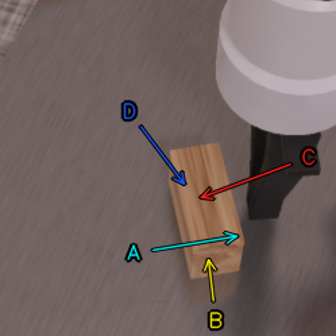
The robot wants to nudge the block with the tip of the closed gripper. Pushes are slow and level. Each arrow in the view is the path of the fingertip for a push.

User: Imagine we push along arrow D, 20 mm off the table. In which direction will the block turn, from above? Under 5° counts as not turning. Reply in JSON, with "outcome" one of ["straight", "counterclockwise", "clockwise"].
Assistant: {"outcome": "straight"}
